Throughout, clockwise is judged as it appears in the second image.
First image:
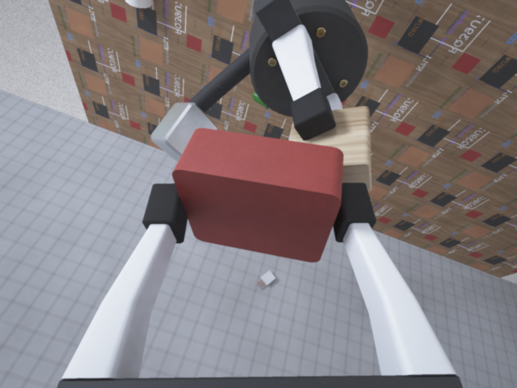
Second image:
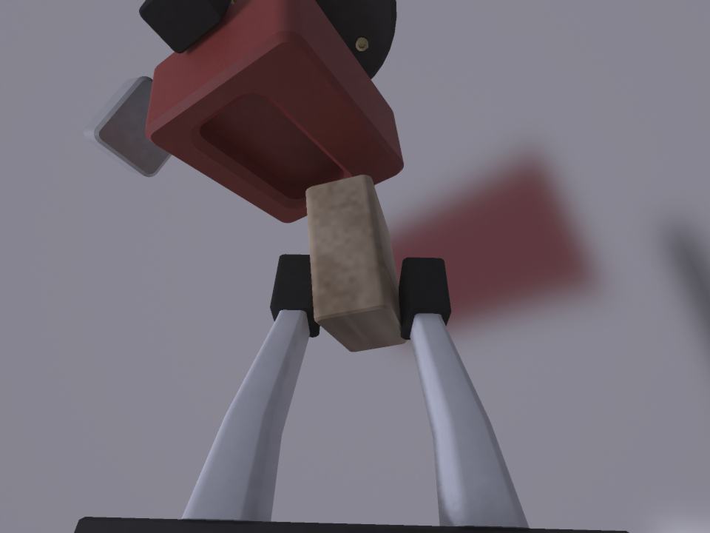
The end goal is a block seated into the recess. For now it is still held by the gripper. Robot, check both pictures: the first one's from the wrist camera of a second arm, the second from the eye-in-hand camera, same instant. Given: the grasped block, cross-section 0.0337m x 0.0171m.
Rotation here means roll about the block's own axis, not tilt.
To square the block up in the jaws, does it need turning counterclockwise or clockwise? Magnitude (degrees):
clockwise, 13°

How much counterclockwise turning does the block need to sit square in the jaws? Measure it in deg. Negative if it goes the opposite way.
-13
